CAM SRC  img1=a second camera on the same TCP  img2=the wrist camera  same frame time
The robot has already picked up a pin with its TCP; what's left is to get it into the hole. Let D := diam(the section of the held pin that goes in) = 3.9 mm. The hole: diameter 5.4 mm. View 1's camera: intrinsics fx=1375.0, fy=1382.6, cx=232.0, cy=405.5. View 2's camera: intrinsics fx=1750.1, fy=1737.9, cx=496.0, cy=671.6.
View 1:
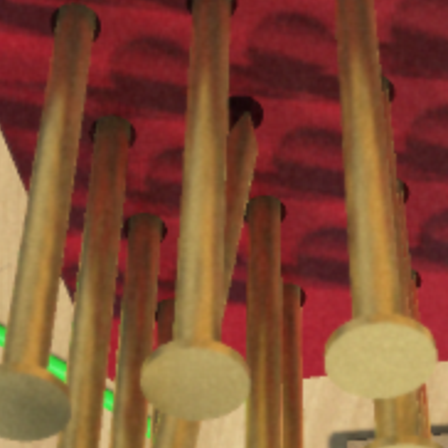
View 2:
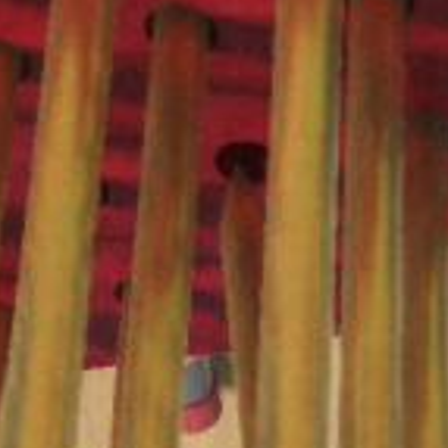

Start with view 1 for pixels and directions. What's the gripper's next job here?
Tilt the pin's tail end 7 degrees right, pivoting on its tip. Shift the pin 0.8 mm left. Then push it straight in.
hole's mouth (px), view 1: [239, 114]
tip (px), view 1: [247, 113]
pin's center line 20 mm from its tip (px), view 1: [220, 236]
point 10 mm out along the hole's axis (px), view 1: [238, 173]
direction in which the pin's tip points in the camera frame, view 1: [0.14, -0.76, 0.64]
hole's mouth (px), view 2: [248, 163]
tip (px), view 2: [237, 168]
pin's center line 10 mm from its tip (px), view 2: [248, 268]
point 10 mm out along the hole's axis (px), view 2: [242, 265]
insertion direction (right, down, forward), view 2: [-0.01, -0.91, 0.40]
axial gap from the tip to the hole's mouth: 0.2 mm
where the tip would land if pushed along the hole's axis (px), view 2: [238, 166]
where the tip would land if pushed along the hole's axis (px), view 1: [247, 112]
